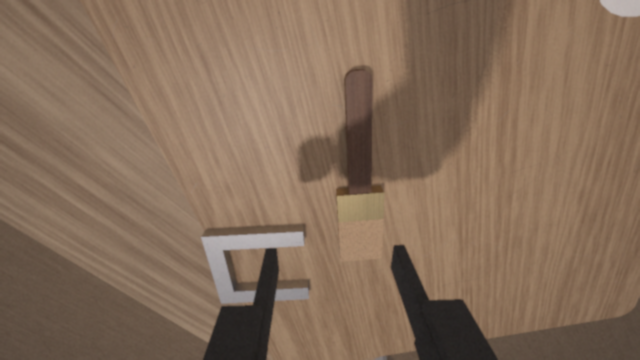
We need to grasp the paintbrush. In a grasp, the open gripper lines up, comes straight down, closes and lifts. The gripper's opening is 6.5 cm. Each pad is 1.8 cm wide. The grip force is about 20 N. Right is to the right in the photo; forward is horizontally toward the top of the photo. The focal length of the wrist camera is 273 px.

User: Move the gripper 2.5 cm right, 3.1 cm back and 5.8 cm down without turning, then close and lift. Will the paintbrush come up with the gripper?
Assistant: No.
